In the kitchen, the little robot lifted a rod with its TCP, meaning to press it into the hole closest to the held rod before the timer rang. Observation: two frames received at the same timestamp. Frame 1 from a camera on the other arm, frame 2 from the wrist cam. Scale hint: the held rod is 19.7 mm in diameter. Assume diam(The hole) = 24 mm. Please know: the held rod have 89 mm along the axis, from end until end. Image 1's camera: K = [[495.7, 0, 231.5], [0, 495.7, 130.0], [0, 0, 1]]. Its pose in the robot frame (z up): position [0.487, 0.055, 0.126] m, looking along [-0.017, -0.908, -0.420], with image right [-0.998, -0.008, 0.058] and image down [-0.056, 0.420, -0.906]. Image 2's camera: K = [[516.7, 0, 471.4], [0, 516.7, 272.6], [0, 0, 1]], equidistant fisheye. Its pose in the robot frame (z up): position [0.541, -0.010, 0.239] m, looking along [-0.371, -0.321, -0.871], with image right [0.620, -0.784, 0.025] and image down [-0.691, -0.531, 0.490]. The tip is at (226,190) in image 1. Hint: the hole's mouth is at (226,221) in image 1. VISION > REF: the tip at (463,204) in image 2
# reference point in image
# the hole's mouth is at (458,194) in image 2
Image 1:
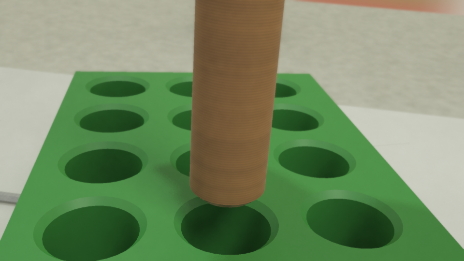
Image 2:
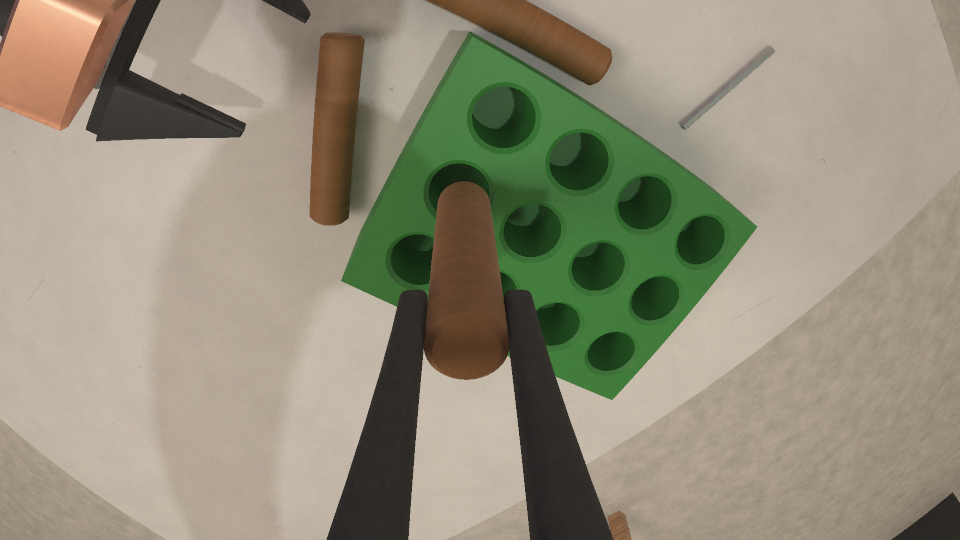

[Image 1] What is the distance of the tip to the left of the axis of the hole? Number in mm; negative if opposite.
0.4

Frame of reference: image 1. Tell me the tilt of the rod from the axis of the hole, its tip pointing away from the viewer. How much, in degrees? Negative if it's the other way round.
0.1

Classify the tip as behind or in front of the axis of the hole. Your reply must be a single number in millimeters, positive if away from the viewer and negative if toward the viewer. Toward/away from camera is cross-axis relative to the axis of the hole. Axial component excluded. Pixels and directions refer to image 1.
2.1

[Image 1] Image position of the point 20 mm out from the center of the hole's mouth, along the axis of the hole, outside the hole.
(230,153)

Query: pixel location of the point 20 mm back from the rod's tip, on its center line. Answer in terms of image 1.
(231,120)

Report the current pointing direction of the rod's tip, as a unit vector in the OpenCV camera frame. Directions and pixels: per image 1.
[-0.06, 0.90, 0.42]

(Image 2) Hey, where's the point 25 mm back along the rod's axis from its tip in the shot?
(464,232)

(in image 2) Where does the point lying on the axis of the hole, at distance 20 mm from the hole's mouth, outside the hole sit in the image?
(459,213)

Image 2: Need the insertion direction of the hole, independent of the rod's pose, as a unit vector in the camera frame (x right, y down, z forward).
[-0.03, -0.49, 0.87]

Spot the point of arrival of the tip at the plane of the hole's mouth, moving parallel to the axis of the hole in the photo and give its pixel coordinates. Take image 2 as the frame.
(463,196)

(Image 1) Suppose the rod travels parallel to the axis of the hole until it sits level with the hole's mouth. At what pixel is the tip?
(225,216)

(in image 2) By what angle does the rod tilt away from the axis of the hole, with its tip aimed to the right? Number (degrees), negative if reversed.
0.3
